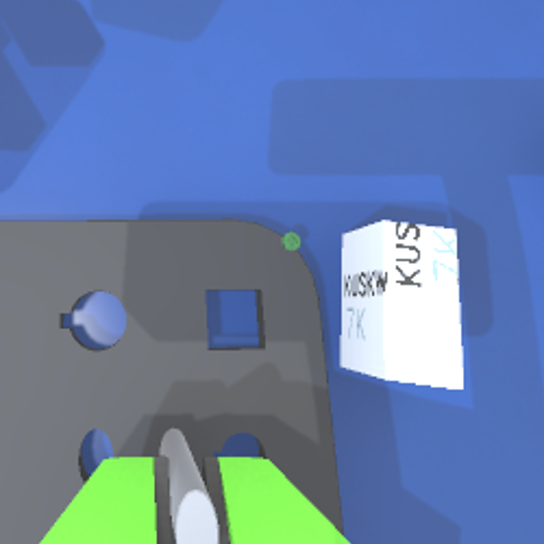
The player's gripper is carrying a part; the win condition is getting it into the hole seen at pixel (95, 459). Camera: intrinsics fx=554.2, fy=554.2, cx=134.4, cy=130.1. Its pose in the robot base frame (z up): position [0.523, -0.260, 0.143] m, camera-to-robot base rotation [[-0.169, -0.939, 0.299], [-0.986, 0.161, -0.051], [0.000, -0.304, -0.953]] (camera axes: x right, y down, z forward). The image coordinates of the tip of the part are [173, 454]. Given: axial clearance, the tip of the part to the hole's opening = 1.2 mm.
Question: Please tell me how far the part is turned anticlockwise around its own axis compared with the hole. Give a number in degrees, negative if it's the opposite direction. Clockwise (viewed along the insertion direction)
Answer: -0.5
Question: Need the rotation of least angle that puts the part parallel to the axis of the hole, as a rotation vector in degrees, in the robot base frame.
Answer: [0, 0, 0]
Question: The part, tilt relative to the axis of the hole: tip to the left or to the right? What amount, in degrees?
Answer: Left, 0.5 degrees
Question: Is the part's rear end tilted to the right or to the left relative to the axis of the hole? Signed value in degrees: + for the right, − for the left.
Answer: +0.5
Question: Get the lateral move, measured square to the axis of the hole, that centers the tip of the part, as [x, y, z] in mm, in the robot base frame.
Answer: [1.7, 16.4, 0.0]
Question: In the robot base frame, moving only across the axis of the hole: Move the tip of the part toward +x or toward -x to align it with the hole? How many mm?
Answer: +x, 1.7 mm
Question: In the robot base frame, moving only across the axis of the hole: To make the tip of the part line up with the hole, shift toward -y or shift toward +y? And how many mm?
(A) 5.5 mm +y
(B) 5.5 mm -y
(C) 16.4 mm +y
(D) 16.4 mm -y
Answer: C
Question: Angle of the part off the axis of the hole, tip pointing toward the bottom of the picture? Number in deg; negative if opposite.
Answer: +0.2
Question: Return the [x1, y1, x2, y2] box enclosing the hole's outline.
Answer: [78, 429, 113, 490]
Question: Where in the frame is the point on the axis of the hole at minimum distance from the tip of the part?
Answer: [95, 460]
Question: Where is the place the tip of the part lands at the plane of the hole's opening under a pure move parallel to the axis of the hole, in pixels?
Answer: [173, 453]
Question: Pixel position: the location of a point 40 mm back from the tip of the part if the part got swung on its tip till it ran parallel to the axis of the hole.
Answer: [192, 526]
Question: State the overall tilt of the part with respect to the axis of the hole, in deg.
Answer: 0.5 degrees
